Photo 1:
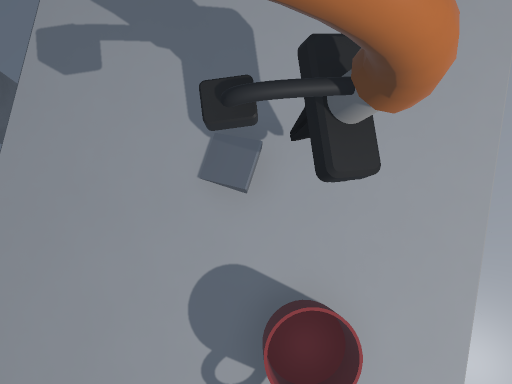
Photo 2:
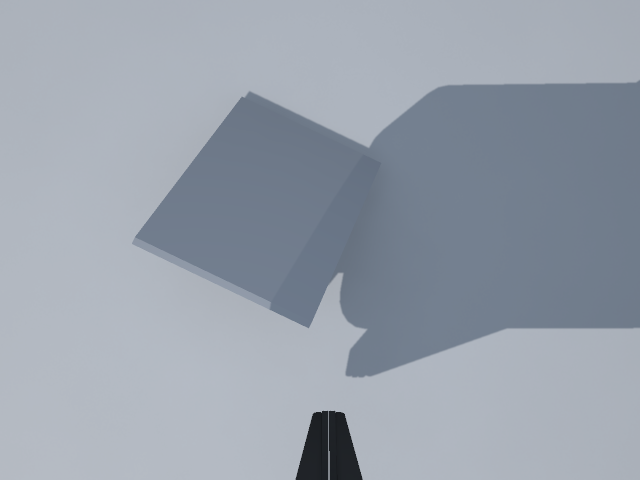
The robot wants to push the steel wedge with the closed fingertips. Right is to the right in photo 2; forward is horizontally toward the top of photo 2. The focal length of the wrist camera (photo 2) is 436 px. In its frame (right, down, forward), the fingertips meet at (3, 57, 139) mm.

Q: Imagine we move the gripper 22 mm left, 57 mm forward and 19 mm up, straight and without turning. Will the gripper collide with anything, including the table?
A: Yes.
